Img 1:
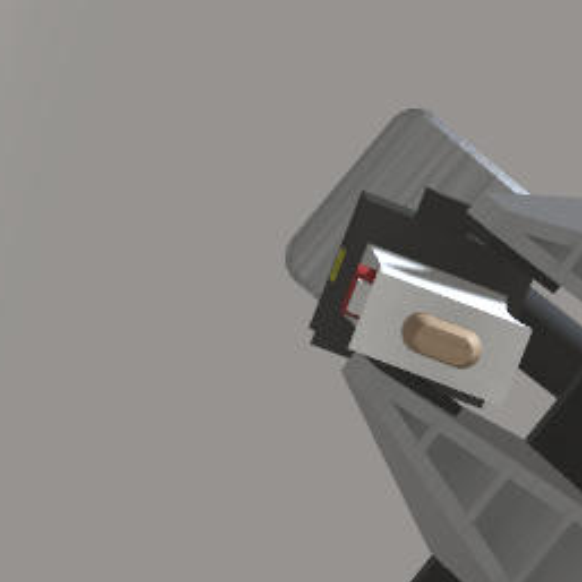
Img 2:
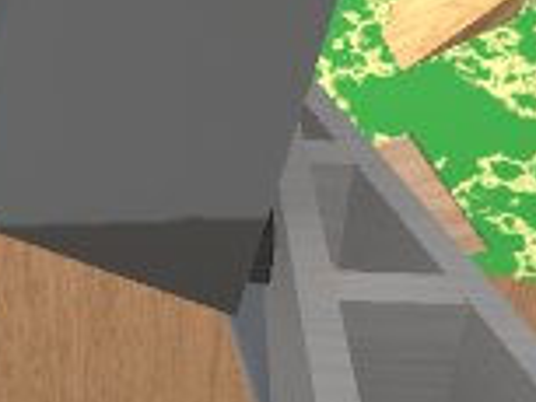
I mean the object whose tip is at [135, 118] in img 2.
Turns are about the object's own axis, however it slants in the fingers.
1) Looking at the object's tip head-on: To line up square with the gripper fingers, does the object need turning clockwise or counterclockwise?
Clockwise
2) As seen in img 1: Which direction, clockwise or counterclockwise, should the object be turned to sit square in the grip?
Clockwise
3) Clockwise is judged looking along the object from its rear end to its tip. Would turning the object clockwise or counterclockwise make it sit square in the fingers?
Counterclockwise
